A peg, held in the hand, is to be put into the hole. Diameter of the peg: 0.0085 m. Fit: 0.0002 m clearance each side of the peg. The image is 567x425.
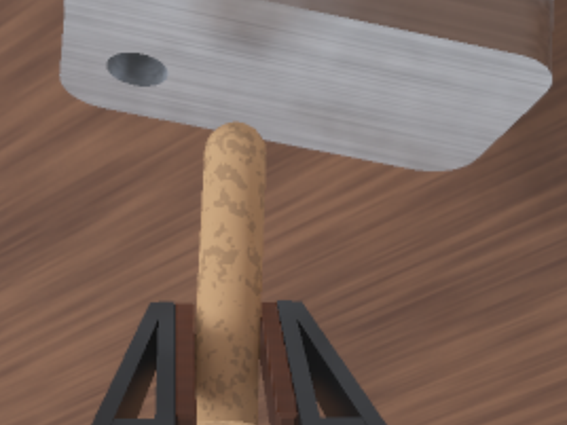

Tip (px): x=236, y=125
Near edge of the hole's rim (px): x=138, y=53
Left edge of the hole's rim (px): x=106, y=65
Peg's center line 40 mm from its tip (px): x=224, y=410
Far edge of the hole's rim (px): x=136, y=85
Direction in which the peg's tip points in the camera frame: [0.06, -0.95, 0.30]
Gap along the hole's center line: 7.4 mm
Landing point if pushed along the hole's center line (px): x=242, y=79
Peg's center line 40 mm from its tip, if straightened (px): x=199, y=405
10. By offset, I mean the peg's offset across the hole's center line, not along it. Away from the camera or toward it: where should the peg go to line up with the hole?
Away from it
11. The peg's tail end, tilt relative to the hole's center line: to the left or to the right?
Right
